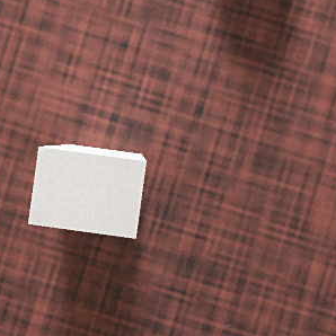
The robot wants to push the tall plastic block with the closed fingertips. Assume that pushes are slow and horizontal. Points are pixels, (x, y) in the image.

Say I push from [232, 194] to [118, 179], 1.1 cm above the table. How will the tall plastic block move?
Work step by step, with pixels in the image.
In the image, it goes mostly left.
The center of mass is at [96, 181]. Projected to the push's height, it's at [101, 176].
The push's line passes through the center of mass.
Pushing left, through the center of mass, slides it with almost no turn.
Answer: It slides along with almost no turn.
